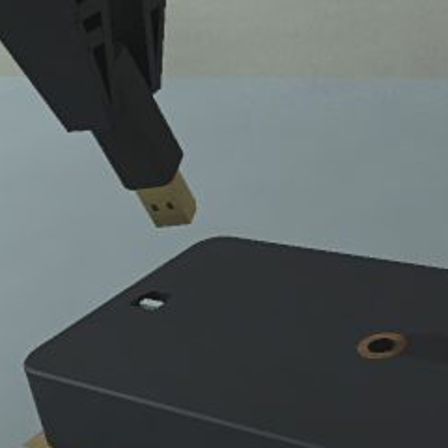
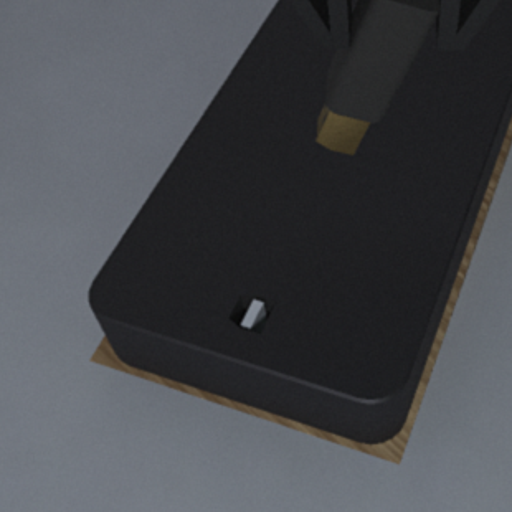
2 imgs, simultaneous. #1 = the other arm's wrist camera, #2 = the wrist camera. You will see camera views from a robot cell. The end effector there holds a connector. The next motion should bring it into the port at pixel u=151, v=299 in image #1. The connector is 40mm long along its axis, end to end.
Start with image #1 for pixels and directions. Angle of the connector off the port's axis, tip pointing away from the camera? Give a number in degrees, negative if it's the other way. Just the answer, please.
14
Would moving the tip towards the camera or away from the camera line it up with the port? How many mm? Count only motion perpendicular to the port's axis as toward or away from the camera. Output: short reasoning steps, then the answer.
Image #1: tip at [179, 214], port at [151, 299]
Image #2: tip at [335, 134], port at [251, 311]
Let g be the gap along the axis, d the offset away from image #1's camera, and s the offset to the right in image #1
s ≈ 10.3 mm
In image #1 it looks 15.6 mm out along the axis: 0.91 g + 0.42 d - 0.01 s = 15.6
In image #2 it looks 22.9 mm across the axis (right is positive): -0.98 d - 0.21 s = 22.9
Solving: g = 29.1 mm, d = -25.6 mm
Answer: Away, 25.6 mm
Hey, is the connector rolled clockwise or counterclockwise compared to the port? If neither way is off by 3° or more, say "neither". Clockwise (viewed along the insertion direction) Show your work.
Across its tip, its midline runs from [162, 216] to [196, 212]
Matched to the port, that would run from [165, 212] to [193, 216]
So it's rolled about 18° counterclockwise
Answer: Counterclockwise
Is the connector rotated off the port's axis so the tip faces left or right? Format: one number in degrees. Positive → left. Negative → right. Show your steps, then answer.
Tip at [179, 214]
20 mm back along its center line: [138, 141]
If it were straight, that would be at [157, 124]
The difference has a component of 23.5 px left
At about 5.08 px/mm, that's 23.5 / 5.08 = 4.6 mm
Its rear end leans asin(4.6 / 20) = 13° that way, so its tip points right
Answer: -13
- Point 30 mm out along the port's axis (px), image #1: [121, 182]
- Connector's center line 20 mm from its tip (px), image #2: [368, 66]
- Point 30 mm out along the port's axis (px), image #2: [230, 222]
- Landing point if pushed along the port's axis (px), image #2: [341, 227]
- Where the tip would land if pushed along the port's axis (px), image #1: [208, 337]
